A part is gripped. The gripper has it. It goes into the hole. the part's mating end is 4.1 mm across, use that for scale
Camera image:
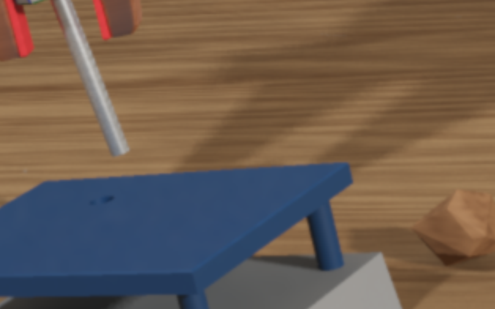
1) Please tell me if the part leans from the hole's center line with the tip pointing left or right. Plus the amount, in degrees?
6.9 degrees right
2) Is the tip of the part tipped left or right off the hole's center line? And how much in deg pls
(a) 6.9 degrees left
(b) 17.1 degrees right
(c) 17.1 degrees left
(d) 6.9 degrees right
d
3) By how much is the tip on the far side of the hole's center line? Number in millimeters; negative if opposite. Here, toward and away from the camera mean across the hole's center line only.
26.0
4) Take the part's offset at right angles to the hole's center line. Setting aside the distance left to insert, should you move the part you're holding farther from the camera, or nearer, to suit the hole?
Nearer
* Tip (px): (120, 152)
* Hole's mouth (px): (101, 200)
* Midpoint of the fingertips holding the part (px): (68, 45)
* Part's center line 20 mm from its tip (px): (86, 66)
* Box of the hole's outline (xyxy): [89, 196, 114, 204]
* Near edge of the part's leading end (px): (121, 154)
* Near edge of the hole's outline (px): (102, 203)
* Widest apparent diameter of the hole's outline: 26 px
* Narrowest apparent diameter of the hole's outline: 6 px
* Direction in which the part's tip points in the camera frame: [0.38, 0.91, 0.16]
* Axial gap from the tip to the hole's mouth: 2.4 mm
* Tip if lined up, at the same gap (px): (98, 189)
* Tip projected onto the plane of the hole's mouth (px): (123, 163)
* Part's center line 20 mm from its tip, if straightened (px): (97, 63)
